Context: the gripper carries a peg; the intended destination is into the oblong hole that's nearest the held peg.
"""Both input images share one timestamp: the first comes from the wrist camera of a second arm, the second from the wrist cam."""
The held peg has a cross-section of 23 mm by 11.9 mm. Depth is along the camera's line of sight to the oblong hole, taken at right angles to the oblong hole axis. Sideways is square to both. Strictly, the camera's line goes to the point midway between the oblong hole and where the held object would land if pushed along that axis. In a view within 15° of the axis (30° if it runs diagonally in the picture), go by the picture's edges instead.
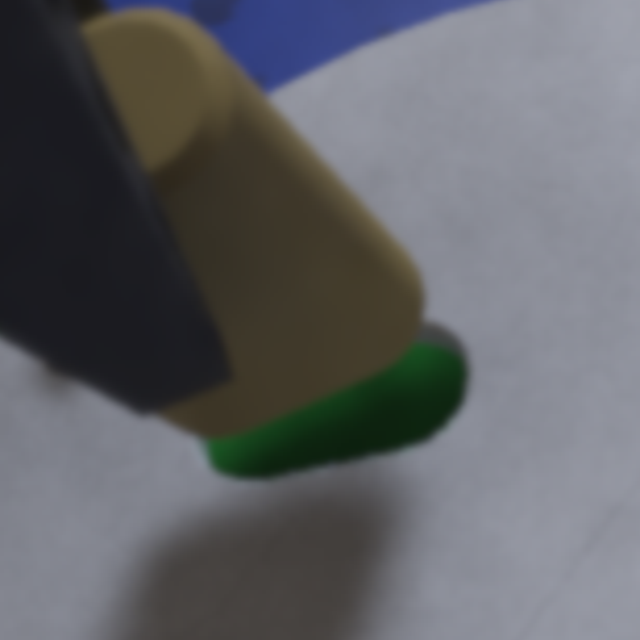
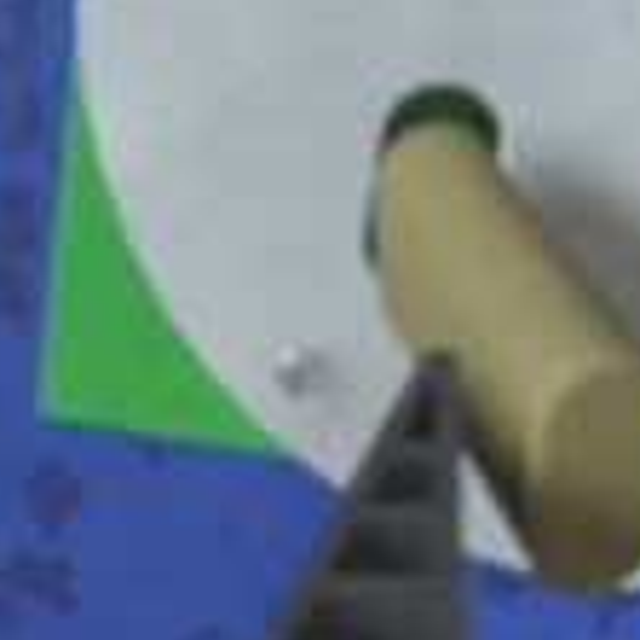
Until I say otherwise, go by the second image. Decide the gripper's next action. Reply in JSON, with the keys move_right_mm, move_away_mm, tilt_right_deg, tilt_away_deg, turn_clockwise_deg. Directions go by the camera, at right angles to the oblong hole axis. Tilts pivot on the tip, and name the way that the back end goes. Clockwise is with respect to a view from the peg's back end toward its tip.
{"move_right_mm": 0.0, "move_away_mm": 0.0, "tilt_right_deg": -18, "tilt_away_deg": -3, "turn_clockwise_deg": 12}
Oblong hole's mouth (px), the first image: (329, 399)
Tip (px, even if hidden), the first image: (290, 337)
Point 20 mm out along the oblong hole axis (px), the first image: (244, 263)
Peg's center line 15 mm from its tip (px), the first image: (225, 286)
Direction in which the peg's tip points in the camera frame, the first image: [0.11, 0.23, 0.97]
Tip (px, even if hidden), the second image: (432, 230)
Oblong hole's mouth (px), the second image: (434, 194)
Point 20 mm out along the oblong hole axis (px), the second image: (431, 273)
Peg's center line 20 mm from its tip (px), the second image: (497, 325)
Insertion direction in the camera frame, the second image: [0.05, -0.46, 0.88]
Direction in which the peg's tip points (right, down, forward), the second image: [-0.25, -0.50, 0.83]
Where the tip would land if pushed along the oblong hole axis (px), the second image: (433, 194)
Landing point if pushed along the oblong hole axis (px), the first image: (328, 399)
